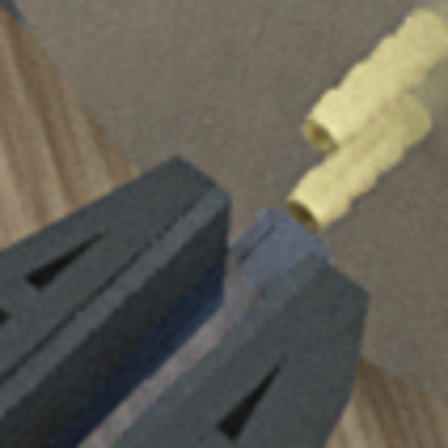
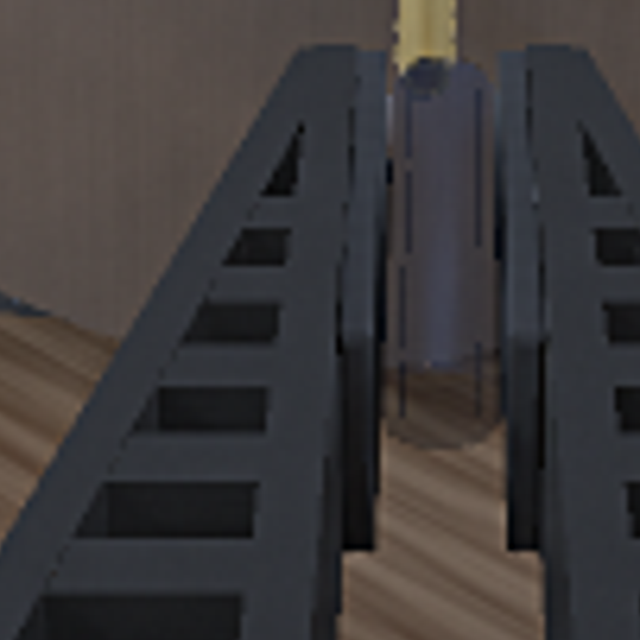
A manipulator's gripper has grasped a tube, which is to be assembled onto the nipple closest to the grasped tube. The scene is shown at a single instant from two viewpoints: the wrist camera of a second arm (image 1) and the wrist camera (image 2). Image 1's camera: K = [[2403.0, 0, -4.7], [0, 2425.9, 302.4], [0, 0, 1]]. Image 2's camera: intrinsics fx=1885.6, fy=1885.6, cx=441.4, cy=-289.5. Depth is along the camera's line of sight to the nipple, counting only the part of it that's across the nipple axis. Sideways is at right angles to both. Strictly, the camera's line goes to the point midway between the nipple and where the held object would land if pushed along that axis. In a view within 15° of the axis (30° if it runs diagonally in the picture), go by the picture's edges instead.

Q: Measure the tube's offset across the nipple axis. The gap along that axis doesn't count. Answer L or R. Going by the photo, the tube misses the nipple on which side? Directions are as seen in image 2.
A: R
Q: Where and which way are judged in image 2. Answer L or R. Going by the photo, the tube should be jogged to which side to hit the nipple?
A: L
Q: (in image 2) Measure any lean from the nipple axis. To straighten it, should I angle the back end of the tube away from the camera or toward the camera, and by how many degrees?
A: Toward the camera, 11 degrees
